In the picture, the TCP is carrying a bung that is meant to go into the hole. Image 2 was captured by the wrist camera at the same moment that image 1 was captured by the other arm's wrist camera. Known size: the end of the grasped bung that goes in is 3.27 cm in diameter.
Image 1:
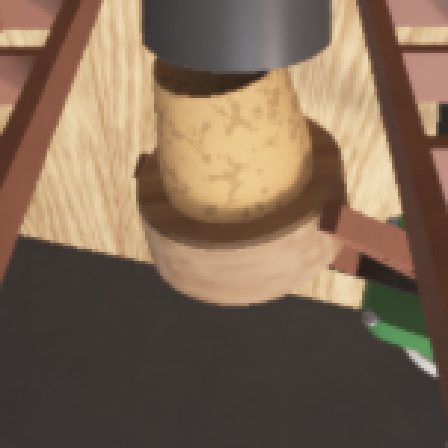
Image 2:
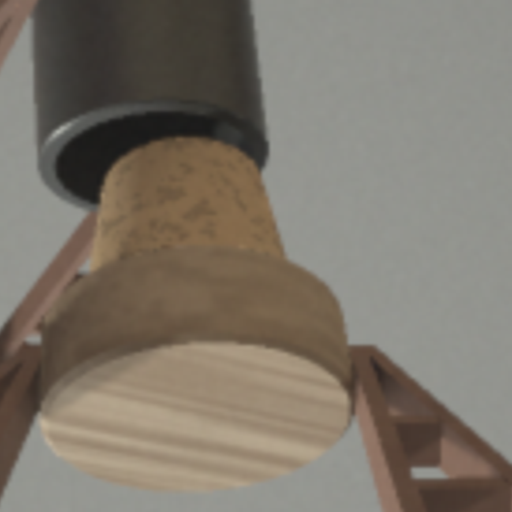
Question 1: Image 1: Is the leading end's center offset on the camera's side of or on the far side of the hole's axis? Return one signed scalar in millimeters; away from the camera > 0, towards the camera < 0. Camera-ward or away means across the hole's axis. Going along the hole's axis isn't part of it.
1.4

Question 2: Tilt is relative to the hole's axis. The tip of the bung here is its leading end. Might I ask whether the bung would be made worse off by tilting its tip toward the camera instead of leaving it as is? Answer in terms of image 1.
Yes

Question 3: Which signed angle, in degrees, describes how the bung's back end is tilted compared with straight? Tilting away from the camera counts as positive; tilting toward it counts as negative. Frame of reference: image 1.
+11°

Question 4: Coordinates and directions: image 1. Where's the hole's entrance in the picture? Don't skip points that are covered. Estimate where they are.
(237, 36)

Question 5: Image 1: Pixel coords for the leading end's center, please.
(216, 58)

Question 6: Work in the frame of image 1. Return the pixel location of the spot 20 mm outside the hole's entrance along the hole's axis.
(238, 127)

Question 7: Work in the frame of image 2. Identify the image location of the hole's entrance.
(154, 165)

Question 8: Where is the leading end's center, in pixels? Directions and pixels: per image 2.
(183, 195)

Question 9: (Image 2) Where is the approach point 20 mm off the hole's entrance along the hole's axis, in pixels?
(162, 275)

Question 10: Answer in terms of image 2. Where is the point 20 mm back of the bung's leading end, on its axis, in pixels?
(189, 291)

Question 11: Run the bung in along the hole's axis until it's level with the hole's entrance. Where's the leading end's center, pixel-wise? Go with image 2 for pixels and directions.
(180, 167)

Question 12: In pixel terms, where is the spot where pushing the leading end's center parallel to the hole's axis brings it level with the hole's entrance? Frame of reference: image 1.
(215, 34)
